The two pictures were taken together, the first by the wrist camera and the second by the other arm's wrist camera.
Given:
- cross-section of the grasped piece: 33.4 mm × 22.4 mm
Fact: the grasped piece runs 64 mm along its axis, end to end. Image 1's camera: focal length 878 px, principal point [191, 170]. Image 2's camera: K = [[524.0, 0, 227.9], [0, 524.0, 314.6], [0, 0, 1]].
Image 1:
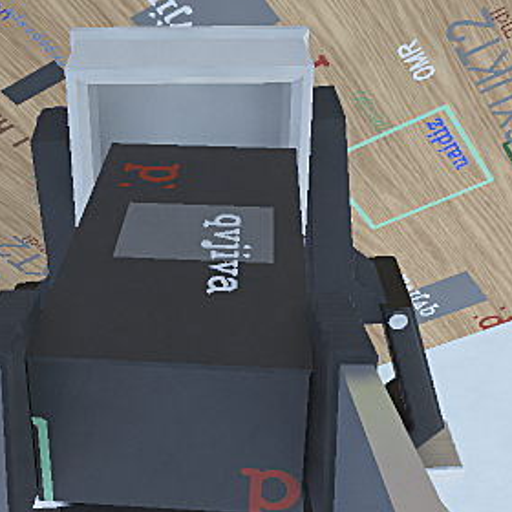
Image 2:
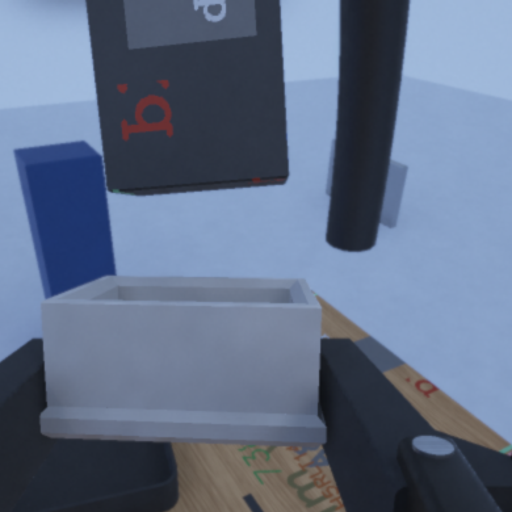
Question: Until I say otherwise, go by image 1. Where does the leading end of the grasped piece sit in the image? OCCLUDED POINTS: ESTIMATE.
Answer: [203, 200]

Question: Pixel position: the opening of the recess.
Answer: [190, 155]

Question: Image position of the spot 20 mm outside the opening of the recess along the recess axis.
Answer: [190, 199]

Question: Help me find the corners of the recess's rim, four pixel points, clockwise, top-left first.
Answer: [86, 87], [292, 85], [287, 219], [94, 221]

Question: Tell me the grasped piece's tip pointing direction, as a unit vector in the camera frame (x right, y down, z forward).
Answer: [0.08, -0.42, 0.91]

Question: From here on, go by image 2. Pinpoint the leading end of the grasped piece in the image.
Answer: [204, 188]

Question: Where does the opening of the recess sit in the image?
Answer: [193, 287]

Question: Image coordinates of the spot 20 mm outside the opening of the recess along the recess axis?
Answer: [193, 189]

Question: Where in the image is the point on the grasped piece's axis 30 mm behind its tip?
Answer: [191, 28]

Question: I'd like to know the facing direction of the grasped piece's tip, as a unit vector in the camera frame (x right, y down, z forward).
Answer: [0.07, 0.98, 0.18]

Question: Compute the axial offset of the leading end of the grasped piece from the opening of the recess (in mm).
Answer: 20.3 mm

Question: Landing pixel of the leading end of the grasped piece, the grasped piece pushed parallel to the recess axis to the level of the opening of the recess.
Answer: [205, 287]

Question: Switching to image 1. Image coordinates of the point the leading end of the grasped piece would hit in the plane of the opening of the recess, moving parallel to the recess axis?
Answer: [201, 155]

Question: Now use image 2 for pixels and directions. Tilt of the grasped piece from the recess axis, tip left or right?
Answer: Right

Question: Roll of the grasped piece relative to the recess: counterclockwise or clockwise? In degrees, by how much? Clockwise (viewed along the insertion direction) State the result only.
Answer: Clockwise, 1°

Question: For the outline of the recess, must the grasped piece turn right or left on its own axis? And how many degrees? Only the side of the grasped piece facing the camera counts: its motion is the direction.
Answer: Right, 1°

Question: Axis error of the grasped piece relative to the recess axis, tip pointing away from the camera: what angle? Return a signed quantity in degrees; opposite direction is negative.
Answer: -1

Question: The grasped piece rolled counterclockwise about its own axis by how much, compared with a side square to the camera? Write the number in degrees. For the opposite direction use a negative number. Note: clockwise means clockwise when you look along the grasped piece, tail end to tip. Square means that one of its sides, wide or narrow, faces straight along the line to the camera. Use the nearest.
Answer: -7
